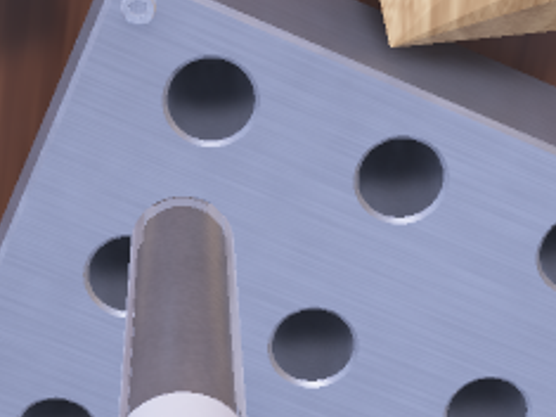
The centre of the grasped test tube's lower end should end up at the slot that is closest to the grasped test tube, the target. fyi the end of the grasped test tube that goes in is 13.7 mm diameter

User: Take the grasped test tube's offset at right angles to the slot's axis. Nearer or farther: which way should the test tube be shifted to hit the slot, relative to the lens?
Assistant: Farther
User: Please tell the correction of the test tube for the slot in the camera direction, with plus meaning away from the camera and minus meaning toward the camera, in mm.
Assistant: +2 mm
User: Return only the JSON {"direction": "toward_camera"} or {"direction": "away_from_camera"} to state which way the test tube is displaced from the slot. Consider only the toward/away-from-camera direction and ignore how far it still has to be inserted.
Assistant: {"direction": "toward_camera"}
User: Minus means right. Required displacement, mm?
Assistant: -4 mm
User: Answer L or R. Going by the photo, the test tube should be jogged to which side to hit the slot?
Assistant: R
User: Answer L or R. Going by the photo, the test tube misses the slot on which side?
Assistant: L
